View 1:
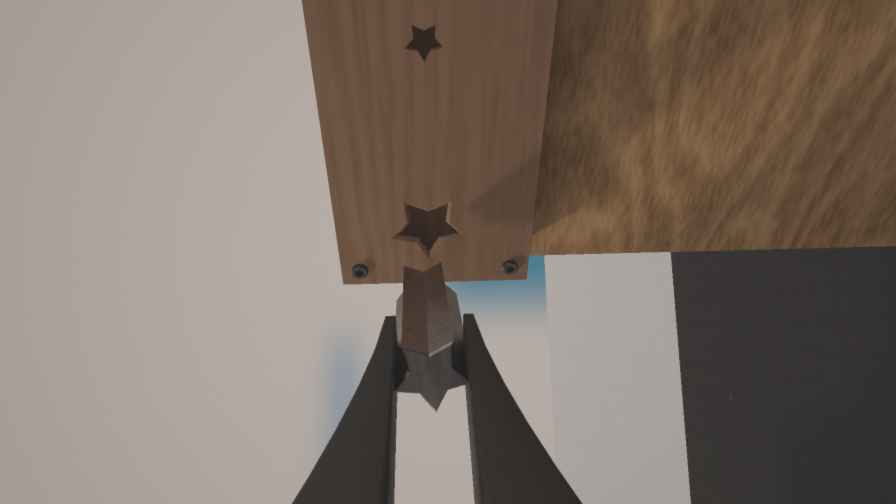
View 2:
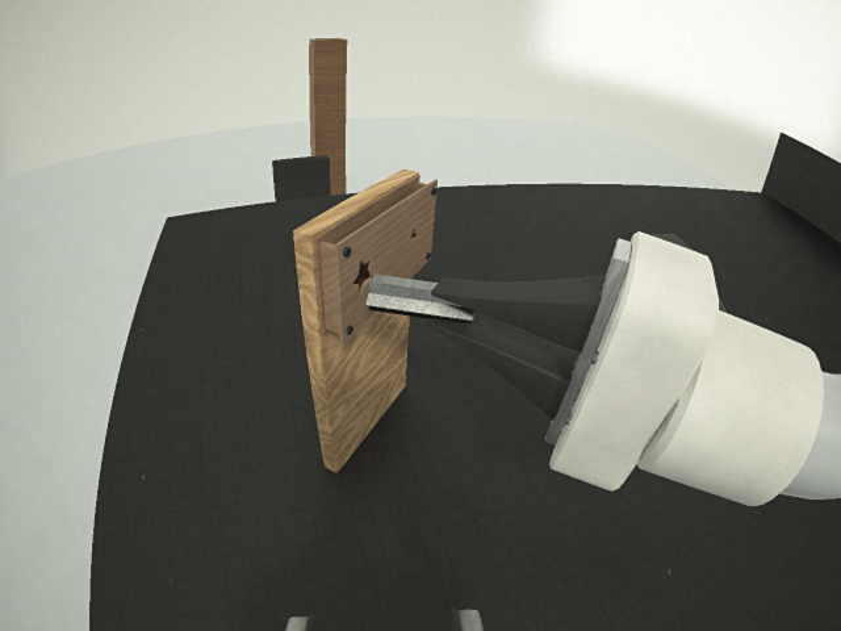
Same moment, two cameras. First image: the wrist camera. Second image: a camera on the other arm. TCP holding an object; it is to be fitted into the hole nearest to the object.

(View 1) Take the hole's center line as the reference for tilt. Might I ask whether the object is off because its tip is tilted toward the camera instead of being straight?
No
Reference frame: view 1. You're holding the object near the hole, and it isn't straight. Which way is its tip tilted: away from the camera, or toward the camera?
away
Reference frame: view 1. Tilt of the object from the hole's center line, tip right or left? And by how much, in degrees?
left, 1°
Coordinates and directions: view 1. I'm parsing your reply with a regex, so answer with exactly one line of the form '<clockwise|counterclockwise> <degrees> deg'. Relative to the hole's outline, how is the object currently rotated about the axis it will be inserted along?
counterclockwise 5 deg
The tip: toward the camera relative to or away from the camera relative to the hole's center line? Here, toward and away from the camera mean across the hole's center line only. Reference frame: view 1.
away
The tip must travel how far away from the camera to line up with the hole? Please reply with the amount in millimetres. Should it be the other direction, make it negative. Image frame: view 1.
-12
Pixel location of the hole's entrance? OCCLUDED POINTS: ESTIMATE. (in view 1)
(428, 228)
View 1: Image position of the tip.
(425, 287)
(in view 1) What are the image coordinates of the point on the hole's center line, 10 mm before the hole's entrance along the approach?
(429, 250)
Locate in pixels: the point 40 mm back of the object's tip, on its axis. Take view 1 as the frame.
(430, 357)
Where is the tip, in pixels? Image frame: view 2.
(369, 292)
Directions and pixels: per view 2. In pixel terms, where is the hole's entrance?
(364, 275)
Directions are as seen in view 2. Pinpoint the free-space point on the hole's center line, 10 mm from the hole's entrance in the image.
(381, 281)
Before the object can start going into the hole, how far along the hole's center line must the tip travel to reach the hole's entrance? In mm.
11 mm
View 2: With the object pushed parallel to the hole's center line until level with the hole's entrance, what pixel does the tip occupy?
(349, 285)
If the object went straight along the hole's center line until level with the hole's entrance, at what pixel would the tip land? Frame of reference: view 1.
(424, 262)
